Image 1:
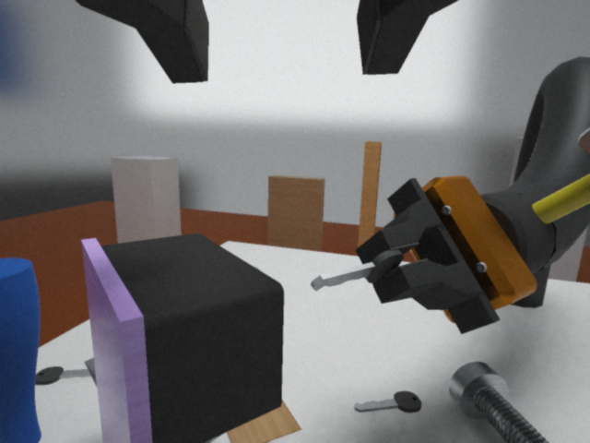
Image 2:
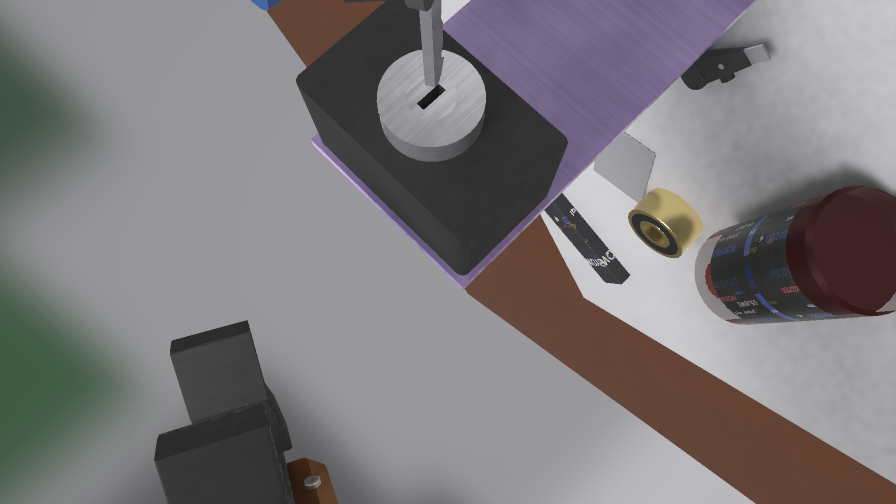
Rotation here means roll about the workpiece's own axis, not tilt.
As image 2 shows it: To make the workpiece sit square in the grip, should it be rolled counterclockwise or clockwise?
Counterclockwise
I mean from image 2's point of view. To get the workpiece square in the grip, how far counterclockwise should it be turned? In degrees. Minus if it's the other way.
18
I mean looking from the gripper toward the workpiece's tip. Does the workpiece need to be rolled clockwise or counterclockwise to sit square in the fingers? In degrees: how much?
Counterclockwise, 18°
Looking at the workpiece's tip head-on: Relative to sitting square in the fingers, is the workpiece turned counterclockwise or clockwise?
Counterclockwise
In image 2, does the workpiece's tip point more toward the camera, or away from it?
Away
